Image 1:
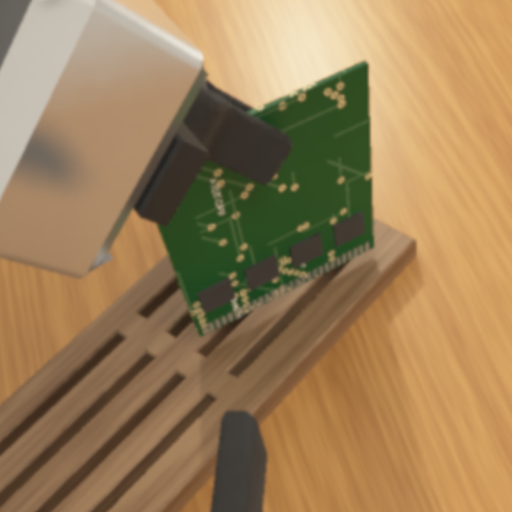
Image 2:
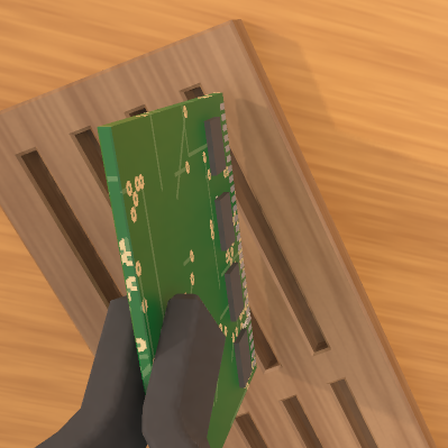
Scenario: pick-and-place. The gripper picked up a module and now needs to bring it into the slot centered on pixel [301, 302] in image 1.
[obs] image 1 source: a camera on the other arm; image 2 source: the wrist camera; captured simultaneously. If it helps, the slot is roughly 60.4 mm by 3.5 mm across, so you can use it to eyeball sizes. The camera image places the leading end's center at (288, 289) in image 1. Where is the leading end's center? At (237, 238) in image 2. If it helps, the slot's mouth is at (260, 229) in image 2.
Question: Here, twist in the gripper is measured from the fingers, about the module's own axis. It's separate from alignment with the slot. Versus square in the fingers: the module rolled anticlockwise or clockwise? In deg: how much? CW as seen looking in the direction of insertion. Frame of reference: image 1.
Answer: 0°

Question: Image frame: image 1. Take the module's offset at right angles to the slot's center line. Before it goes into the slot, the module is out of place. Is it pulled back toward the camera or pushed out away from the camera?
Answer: Pushed out

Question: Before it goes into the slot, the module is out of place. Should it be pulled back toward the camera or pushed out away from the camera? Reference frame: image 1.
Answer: Pulled back

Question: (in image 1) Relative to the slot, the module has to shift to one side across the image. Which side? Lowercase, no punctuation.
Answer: right

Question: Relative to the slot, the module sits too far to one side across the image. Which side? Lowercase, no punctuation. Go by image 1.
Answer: left

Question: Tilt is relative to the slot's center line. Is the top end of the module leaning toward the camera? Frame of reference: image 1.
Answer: Yes

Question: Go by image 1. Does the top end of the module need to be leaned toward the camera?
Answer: No

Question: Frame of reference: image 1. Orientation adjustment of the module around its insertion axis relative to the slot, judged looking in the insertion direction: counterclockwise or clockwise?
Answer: counterclockwise

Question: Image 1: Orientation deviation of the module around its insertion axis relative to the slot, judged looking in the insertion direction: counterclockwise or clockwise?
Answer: clockwise

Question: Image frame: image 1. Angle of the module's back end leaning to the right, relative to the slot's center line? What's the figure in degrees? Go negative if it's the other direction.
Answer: 3

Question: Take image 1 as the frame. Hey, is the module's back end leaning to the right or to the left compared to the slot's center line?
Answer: Right
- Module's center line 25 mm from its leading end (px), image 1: (277, 231)
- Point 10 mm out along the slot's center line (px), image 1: (295, 280)
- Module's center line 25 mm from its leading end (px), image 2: (210, 271)
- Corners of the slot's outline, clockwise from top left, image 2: (182, 92), (199, 86), (328, 348), (313, 353)
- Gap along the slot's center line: 0.0027 m
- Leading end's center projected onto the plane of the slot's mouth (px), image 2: (240, 235)
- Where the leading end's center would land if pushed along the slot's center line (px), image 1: (290, 295)

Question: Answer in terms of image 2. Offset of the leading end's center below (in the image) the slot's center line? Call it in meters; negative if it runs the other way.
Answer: 0.0012

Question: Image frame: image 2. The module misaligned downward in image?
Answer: Yes
